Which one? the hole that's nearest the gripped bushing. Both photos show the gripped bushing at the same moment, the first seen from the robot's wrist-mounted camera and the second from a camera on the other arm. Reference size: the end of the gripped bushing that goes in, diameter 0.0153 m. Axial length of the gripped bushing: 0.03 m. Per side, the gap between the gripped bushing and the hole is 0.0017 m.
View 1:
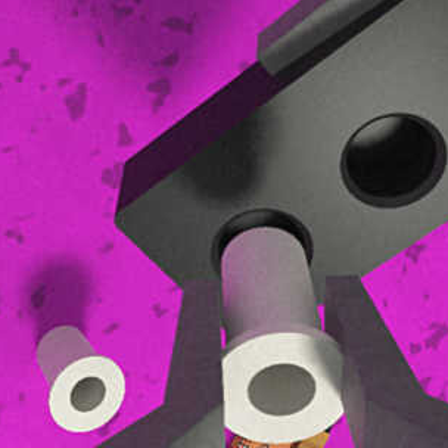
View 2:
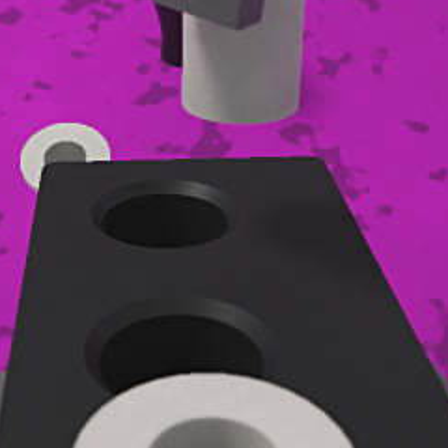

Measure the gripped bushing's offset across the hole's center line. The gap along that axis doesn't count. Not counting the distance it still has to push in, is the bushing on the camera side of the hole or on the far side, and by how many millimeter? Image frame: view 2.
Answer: On the camera side, 4.8 mm.

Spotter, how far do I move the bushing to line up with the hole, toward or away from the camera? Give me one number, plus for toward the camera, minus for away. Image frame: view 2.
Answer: -4.8 mm

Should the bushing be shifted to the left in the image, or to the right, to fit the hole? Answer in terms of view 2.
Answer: It should be shifted to the left.
